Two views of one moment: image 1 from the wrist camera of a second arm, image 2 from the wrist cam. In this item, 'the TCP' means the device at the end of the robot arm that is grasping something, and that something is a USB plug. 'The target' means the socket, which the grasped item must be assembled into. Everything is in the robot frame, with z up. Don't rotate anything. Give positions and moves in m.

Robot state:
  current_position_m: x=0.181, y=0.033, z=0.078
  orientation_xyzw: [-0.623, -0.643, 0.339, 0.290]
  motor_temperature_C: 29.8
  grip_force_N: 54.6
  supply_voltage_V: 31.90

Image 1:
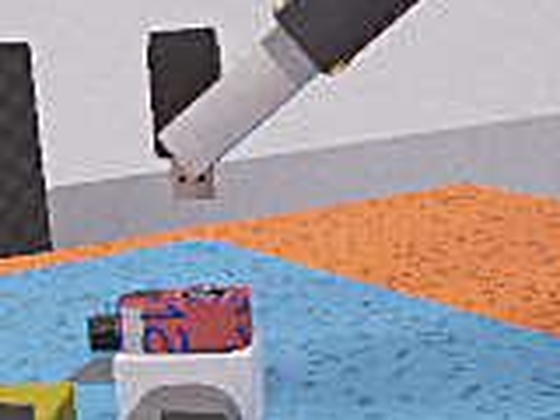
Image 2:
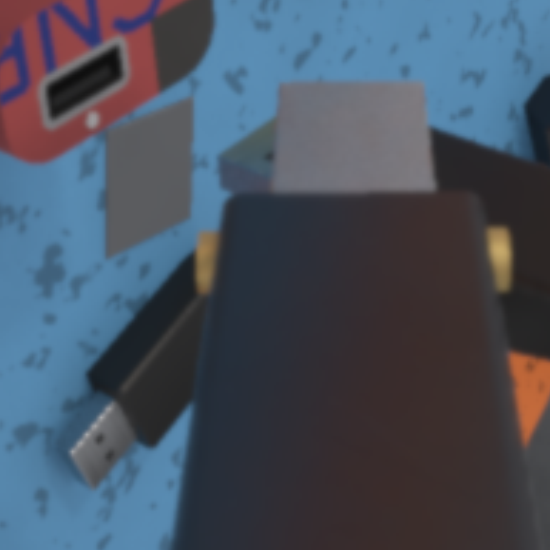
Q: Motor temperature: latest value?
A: 29.8 C
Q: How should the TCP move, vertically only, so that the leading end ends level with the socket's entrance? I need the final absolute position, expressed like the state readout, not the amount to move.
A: x=0.181, y=0.033, z=0.051
